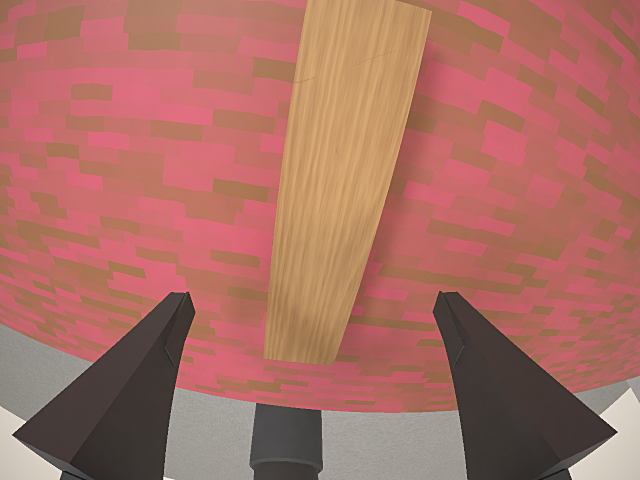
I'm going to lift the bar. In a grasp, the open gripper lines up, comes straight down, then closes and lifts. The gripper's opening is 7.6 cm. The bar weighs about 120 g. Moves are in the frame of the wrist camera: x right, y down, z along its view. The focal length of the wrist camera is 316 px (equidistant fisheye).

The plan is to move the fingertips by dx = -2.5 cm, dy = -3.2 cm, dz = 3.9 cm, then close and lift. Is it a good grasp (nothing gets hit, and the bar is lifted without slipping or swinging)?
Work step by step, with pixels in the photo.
Open fingertips: [174, 212] and [345, 210]
Their height above the table: 1.5 cm
Way in: a finger hits the bar at [349, 215].
Answer: No

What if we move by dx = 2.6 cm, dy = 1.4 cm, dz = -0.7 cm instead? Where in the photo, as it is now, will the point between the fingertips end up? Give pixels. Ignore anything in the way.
[401, 355]

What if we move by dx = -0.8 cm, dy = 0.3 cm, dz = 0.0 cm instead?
[287, 312]

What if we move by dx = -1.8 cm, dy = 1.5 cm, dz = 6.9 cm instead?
[281, 305]

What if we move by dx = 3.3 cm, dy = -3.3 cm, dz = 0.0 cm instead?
[422, 194]
